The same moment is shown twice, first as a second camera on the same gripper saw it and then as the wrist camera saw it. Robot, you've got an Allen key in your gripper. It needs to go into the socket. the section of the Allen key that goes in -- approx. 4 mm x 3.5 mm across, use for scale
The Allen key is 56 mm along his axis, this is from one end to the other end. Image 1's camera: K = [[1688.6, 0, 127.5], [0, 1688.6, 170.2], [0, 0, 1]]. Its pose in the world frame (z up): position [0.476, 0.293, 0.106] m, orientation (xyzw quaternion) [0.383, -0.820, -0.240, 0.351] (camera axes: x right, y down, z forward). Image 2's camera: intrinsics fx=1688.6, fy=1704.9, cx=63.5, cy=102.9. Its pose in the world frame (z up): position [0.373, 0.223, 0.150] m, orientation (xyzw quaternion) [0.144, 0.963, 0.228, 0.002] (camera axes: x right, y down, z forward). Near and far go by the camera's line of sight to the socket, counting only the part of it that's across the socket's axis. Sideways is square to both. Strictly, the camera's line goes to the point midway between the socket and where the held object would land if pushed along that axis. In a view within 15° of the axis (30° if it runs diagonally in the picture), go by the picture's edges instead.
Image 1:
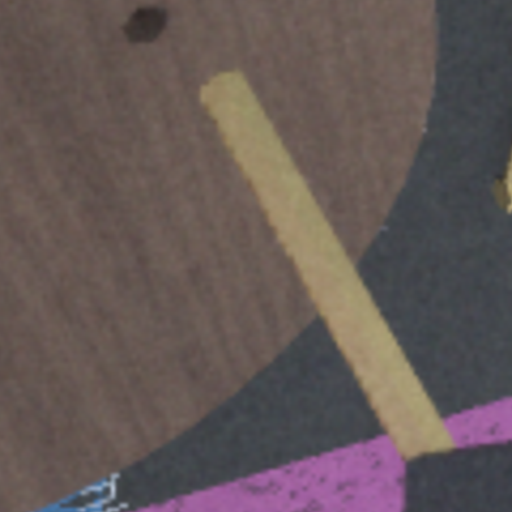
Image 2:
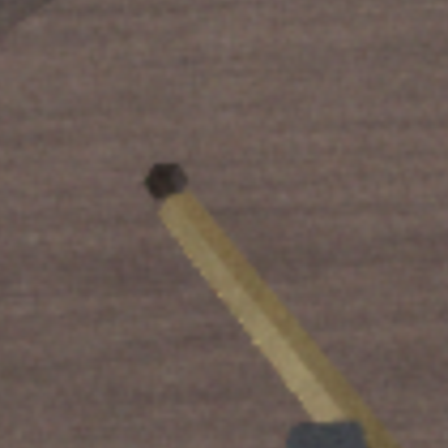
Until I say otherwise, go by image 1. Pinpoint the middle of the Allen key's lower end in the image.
(219, 83)
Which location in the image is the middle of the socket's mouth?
(145, 24)
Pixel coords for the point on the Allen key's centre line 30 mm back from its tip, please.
(409, 418)
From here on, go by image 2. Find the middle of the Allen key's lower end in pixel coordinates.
(178, 209)
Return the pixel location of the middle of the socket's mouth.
(166, 181)
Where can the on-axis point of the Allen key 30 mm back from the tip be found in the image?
(335, 407)
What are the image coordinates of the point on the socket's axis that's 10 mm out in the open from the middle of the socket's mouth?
(179, 236)
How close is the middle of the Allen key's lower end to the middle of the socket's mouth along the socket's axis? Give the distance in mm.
9 mm
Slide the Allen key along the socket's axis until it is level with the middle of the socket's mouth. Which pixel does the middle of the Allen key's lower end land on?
(166, 160)
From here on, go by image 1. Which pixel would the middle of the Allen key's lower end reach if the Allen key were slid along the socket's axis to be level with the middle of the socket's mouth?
(171, 12)
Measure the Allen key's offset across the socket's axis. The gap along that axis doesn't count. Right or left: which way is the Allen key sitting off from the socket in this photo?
right
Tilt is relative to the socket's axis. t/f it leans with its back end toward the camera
false
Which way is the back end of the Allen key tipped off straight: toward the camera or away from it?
The back end is tipped away from the camera.
